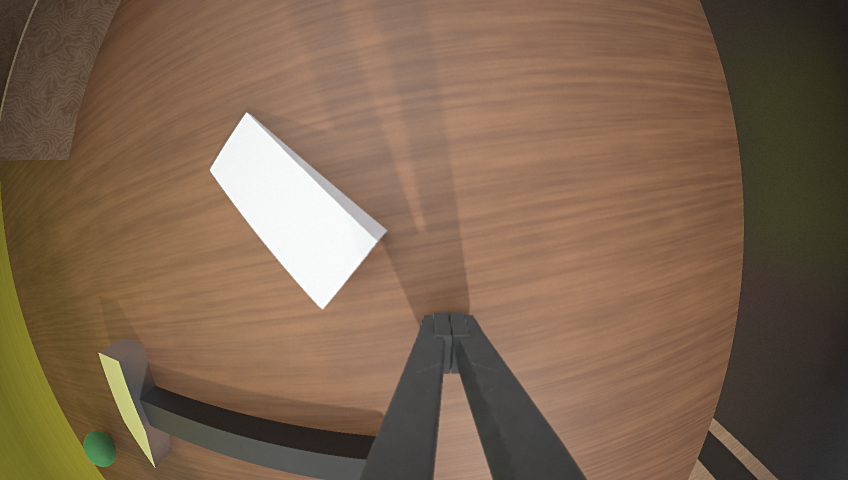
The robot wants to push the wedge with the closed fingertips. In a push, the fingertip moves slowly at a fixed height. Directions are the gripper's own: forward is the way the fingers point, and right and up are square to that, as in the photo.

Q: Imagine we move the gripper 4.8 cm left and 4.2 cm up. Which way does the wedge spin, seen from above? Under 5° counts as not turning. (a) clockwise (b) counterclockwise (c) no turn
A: c

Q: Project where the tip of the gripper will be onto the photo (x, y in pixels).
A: [341, 240]

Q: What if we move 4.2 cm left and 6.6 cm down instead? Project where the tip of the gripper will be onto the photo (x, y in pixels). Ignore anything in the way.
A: [368, 431]

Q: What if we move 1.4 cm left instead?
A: [419, 329]

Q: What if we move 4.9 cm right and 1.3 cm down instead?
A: [543, 350]

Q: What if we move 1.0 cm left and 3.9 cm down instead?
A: [425, 397]
